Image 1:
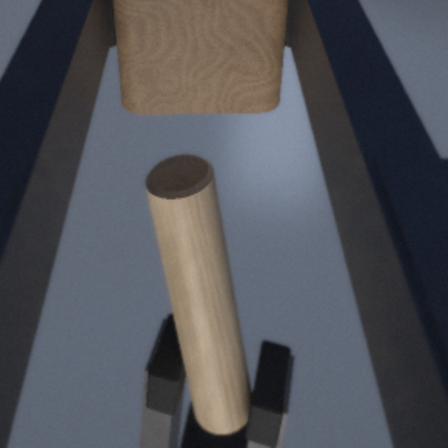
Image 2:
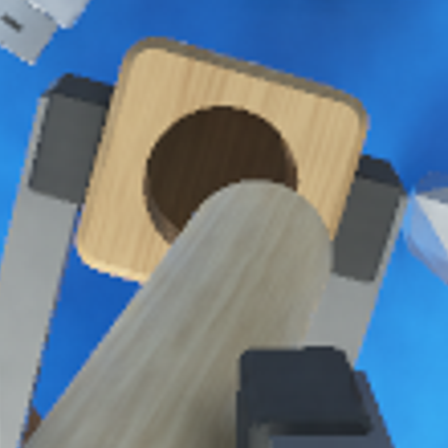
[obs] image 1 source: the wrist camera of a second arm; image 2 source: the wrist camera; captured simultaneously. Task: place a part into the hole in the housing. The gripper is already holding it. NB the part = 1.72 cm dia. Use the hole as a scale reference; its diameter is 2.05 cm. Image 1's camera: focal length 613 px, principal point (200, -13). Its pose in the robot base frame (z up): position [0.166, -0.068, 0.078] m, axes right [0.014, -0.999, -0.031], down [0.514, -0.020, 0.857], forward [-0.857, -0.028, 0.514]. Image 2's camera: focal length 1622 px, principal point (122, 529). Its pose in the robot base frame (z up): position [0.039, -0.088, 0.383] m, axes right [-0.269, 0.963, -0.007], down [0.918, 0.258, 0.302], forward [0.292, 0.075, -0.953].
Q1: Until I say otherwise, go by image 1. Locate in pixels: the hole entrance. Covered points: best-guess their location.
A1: (199, 71)
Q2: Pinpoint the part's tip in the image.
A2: (178, 172)
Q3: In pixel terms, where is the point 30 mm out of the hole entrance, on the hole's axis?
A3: (199, 165)
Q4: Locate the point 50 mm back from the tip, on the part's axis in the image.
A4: (208, 326)
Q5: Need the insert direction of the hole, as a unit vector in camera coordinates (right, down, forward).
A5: [0.00, -0.86, -0.51]
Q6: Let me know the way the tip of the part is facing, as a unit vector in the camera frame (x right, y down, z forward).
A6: [-0.15, -0.94, -0.32]
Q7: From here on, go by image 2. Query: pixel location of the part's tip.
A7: (259, 251)
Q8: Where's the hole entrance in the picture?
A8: (220, 185)
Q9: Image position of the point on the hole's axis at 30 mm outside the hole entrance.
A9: (226, 210)
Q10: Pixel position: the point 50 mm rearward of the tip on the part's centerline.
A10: (168, 413)
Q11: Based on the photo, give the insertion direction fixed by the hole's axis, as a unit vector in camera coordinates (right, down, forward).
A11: [0.04, -0.30, 0.95]
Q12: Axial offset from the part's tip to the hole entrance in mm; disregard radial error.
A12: 28.5 mm
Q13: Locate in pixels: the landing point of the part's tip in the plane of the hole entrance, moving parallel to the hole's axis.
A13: (250, 223)
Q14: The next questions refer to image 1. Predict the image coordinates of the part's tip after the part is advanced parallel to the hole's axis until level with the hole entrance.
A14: (176, 81)
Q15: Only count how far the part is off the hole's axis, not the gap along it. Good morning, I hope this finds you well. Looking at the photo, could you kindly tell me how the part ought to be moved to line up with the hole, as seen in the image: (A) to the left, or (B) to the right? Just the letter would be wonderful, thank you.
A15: B
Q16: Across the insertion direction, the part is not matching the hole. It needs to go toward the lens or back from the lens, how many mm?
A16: Back from the lens, 3.5 mm.
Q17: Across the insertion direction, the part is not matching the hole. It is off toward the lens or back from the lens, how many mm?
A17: Toward the lens, 3.5 mm.
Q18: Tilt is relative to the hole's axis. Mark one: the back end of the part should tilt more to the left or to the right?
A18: left
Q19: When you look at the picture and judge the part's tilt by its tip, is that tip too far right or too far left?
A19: The tip is too far left.
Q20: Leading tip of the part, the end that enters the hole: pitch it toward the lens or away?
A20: Toward the lens
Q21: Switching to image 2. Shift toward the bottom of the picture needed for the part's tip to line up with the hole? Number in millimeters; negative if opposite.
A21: -4.8
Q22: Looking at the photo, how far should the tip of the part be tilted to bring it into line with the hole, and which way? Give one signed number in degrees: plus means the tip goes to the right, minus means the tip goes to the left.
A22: -11.5°
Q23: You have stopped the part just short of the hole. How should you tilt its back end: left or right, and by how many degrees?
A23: Right, 11.5°
